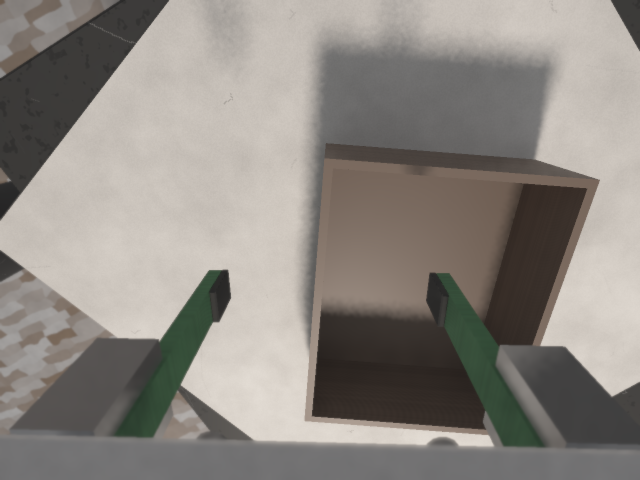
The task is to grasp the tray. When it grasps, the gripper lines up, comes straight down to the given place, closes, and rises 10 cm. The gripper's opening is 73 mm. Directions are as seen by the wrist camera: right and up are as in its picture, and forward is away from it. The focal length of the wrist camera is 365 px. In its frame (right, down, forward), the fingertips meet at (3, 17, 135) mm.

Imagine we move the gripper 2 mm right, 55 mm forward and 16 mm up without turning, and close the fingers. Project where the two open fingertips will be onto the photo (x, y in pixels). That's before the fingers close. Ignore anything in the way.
(259, 240) and (399, 242)

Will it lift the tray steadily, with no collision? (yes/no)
yes
